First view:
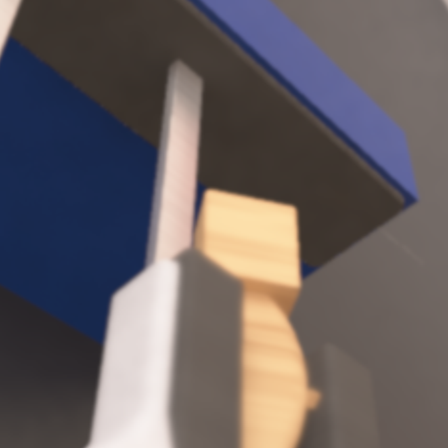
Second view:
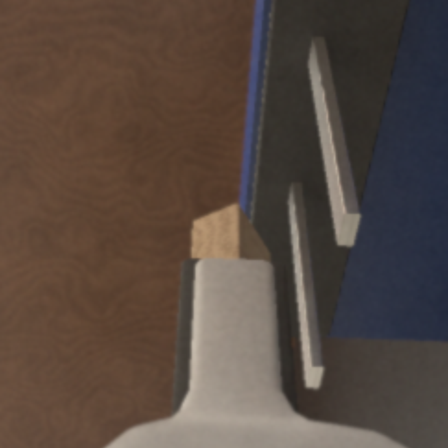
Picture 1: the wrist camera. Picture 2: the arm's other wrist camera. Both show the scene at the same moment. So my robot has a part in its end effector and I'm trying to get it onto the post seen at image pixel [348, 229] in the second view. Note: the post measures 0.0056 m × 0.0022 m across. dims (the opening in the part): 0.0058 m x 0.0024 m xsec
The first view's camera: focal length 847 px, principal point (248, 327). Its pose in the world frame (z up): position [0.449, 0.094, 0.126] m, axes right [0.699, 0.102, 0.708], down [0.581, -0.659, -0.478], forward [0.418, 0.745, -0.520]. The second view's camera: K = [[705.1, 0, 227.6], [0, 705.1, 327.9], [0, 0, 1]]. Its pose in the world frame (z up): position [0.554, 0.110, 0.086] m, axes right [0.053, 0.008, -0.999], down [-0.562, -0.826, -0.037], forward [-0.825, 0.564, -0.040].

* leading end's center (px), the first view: (244, 220)
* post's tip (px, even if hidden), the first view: (165, 293)
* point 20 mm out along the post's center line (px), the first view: (153, 422)
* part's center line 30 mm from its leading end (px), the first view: (243, 436)
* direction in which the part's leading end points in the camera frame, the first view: [0.00, -0.74, 0.68]
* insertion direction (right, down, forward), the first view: [0.00, -0.74, 0.68]
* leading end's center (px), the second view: (232, 237)
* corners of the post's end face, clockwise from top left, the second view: (344, 213), (360, 213), (353, 245), (337, 245)
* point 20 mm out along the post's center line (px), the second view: (368, 339)
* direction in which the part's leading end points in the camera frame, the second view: [0.00, -0.74, 0.68]
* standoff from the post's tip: 0.6 mm
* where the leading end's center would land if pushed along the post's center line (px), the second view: (232, 235)
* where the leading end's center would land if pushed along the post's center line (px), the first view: (244, 217)
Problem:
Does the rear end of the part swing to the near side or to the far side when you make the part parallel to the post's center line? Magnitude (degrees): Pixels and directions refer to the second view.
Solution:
0°
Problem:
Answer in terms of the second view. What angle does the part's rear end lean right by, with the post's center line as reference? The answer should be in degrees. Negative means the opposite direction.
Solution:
0
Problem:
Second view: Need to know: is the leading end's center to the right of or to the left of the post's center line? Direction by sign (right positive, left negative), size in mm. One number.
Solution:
-15.8
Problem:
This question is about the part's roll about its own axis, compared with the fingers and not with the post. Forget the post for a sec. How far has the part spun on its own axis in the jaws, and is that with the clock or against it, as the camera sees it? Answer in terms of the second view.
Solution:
30 degrees against the clock
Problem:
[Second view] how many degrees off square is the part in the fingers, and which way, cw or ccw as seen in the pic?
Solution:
30° ccw
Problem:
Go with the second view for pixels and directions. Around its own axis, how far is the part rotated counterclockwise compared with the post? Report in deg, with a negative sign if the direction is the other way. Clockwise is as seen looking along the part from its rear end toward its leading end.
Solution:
30
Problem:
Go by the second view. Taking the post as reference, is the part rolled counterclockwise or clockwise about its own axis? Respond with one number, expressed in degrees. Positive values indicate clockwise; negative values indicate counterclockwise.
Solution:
-30
